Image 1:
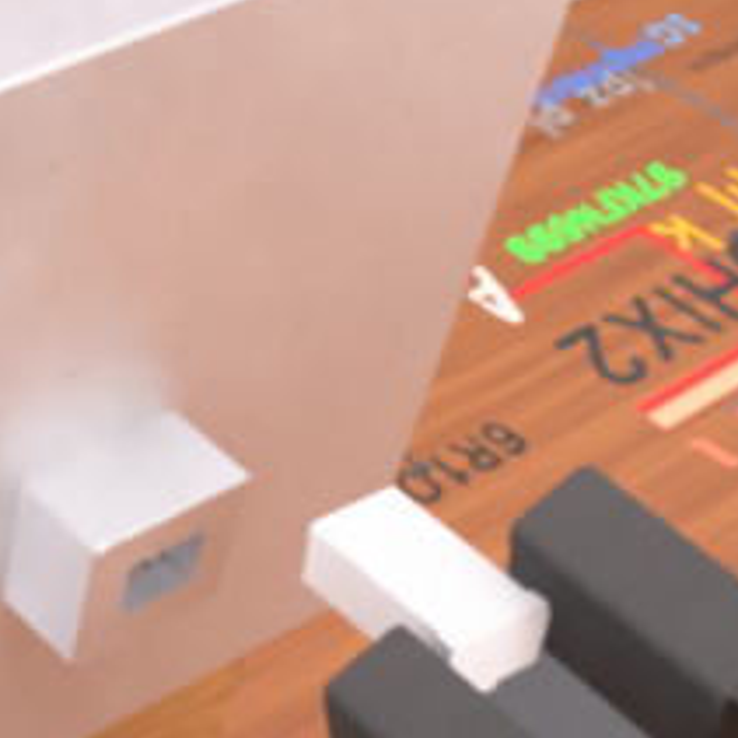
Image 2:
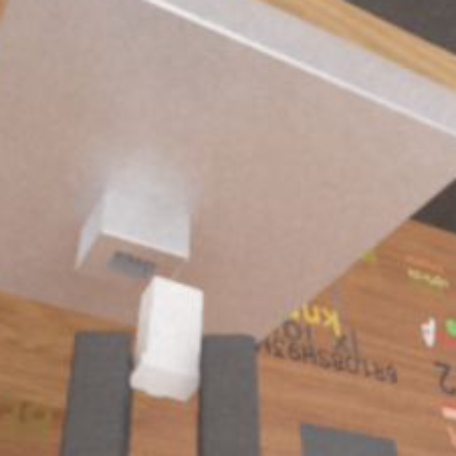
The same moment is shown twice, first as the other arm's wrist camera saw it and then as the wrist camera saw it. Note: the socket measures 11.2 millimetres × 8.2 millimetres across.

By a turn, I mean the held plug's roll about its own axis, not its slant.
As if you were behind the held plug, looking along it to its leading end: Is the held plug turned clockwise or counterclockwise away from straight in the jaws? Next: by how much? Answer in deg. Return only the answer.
clockwise, 23°
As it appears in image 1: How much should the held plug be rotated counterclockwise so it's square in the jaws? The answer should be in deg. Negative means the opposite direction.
23
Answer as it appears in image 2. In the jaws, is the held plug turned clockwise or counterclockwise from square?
clockwise
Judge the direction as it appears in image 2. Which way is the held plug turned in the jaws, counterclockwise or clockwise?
clockwise
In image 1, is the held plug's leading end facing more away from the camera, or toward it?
away
